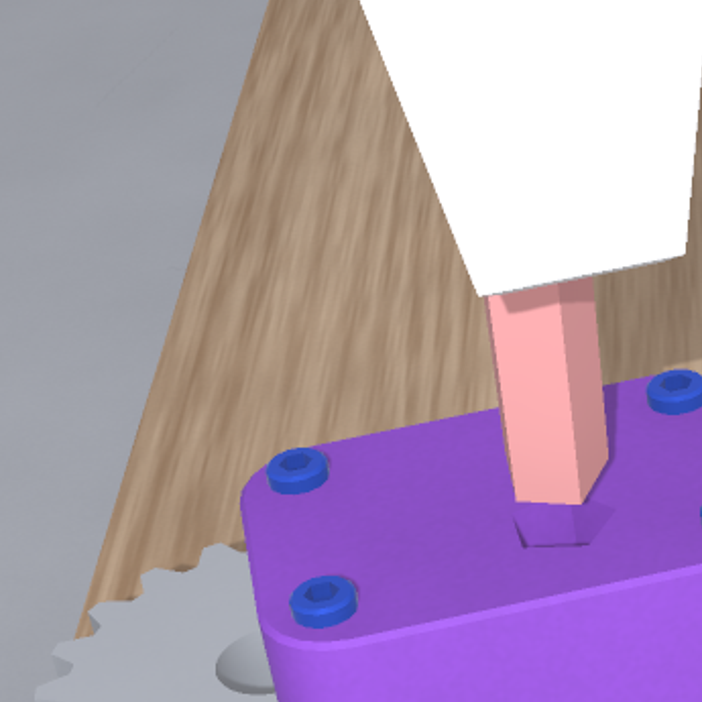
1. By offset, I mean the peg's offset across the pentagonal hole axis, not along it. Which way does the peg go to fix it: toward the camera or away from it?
Away from the camera, 0.9 mm.
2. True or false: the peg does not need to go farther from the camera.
False
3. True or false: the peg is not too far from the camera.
True
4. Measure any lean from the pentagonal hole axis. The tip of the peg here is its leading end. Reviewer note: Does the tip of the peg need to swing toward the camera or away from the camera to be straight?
The tip needs to swing 19° toward the camera.
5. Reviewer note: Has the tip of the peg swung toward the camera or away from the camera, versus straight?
The tip has swung 19° away from the camera.
